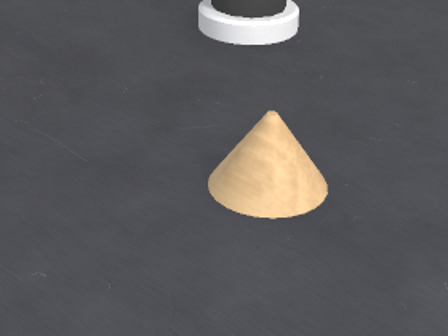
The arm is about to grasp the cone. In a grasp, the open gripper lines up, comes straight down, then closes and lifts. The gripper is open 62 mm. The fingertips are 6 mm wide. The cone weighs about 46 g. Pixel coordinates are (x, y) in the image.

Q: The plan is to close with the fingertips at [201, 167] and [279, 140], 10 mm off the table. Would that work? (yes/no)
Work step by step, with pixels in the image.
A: Way in: clear.
The fingers overlap it by 10 mm from their tips.
They meet a corner or a slope.
That's too steep for friction to hold.
Answer: no
